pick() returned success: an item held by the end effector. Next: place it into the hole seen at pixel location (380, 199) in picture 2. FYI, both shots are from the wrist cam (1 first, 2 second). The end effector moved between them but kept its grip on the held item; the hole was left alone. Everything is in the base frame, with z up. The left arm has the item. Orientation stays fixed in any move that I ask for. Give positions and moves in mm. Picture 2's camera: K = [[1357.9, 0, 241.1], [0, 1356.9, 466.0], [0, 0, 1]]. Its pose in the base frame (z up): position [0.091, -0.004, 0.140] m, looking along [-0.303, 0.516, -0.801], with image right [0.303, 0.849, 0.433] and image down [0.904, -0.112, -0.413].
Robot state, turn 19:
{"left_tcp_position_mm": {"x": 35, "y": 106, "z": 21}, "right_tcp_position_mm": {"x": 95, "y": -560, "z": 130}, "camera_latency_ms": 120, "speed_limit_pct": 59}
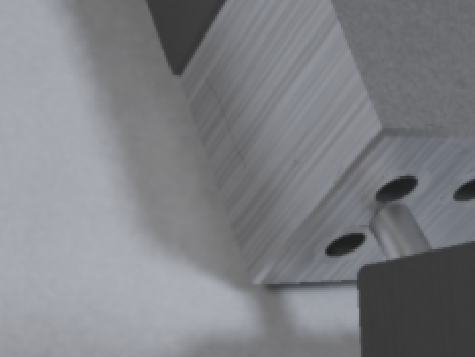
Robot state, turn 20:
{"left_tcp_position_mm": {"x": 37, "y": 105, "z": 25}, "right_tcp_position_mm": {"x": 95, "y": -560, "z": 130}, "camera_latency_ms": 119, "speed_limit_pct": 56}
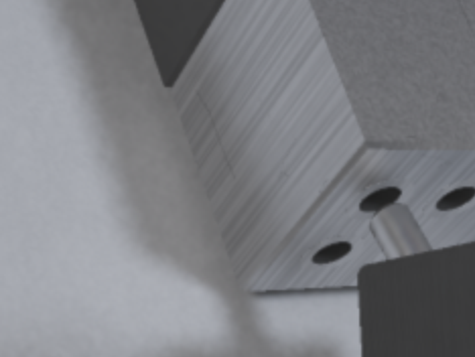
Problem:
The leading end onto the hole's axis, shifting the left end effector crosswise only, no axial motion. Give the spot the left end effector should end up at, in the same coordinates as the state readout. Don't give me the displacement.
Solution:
{"x": 37, "y": 105, "z": 25}
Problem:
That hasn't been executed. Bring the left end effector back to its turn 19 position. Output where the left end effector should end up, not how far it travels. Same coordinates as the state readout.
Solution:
{"x": 35, "y": 106, "z": 21}
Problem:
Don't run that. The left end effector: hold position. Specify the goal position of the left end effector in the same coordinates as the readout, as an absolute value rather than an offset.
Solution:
{"x": 37, "y": 105, "z": 25}
